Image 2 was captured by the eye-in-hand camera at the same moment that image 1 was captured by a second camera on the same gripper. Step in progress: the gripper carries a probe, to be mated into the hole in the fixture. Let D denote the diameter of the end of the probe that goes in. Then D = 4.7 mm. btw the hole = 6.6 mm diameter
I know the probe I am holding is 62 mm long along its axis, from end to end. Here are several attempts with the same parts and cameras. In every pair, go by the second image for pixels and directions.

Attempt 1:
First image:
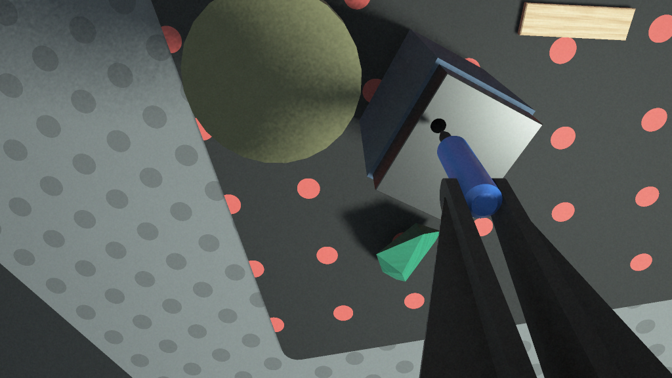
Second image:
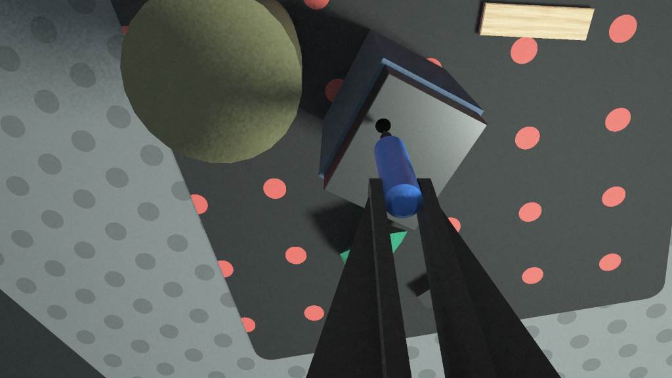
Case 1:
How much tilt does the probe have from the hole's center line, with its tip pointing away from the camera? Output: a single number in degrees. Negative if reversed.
0

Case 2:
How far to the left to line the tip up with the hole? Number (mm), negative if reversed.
0.0

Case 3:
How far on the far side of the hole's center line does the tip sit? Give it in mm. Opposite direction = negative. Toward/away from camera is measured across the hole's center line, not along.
0.0

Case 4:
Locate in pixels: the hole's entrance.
[383, 125]

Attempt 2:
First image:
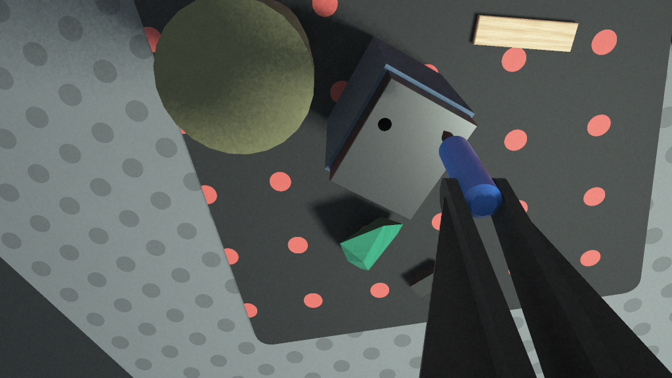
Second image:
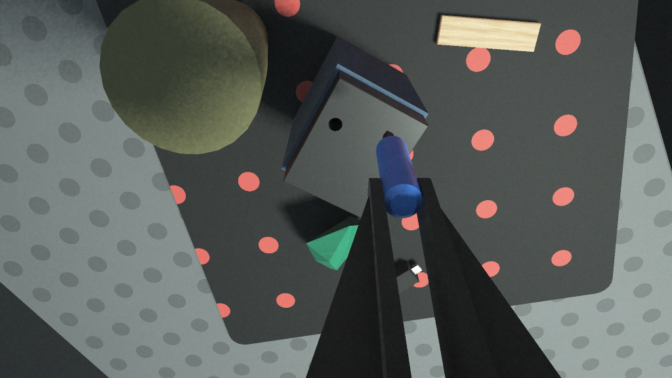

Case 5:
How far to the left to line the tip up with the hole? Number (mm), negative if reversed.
22.0

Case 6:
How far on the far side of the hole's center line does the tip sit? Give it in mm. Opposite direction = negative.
-4.1

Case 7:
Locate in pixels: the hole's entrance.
[335, 124]
